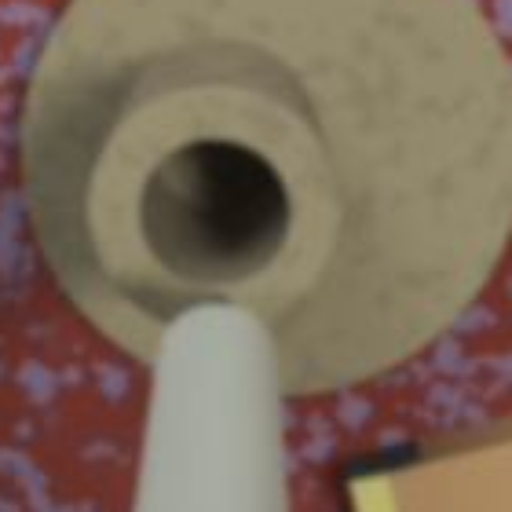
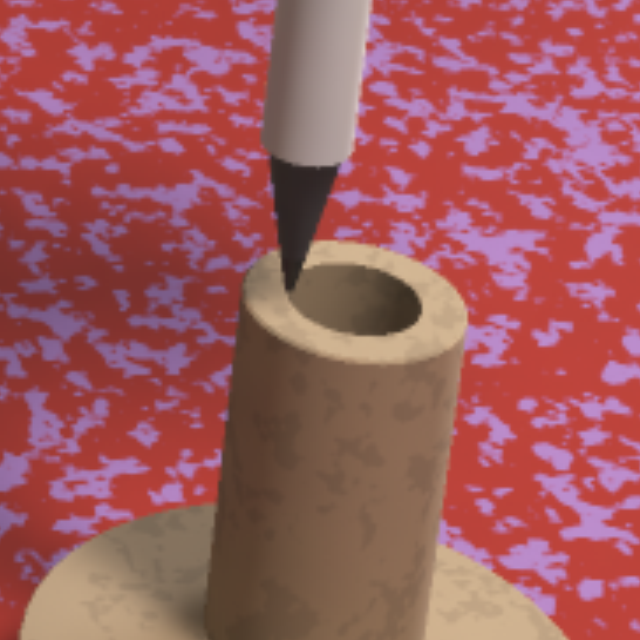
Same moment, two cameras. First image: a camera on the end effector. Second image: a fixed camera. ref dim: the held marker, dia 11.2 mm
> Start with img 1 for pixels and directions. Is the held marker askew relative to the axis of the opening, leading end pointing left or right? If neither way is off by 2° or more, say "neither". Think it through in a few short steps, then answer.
Leading end at x=218, y=298
50 mm back along its center line: x=212, y=491
If it were straight, that would be at x=212, y=491
The difference has a component of 0.0 px left
At about 13.13 px/mm, that's 0.0 / 13.13 = 0.0 mm
Its back end leans asin(0.0 / 50) = 0° that way
Answer: neither
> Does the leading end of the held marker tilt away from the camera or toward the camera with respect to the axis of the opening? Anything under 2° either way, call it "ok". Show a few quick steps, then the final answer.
If it were straight, the held marker would be seen about 17° from end-on
It's seen about 17° from end-on
Its back end leans 17 - 17 = 0°
Answer: ok
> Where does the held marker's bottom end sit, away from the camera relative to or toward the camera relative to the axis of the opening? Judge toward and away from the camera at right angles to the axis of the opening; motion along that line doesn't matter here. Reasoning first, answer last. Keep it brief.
Img 1: leading end at x=218, y=298, opening at x=214, y=213
Img 2: leading end at x=289, y=289, opening at x=354, y=298
Let g be the gap along the axis, d the offset away from img 1's camera, and s the offset to the right in img 1
s ≈ 0.9 mm
In img 1 it looks 9.3 mm out along the axis: 0.23 g + 0.97 d - 0.01 s = 9.3
In img 2 it looks -0.2 mm out along the axis: 0.86 g - 0.2 d - 0.47 s = -0.2
Solving: g = 2.4 mm, d = 9.0 mm
Answer: Away
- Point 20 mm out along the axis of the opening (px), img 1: x=211, y=262
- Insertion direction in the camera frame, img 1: [0.01, -0.36, 0.93]
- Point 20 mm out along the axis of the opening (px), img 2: x=372, y=154
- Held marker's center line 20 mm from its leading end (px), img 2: x=306, y=143
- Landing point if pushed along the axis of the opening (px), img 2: x=287, y=306
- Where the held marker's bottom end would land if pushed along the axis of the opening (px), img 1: x=219, y=292
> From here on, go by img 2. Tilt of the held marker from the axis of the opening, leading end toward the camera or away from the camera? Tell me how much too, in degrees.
0°
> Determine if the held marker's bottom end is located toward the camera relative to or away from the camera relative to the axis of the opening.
Toward
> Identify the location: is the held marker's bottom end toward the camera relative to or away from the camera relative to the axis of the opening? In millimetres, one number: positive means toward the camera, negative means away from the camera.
4.3
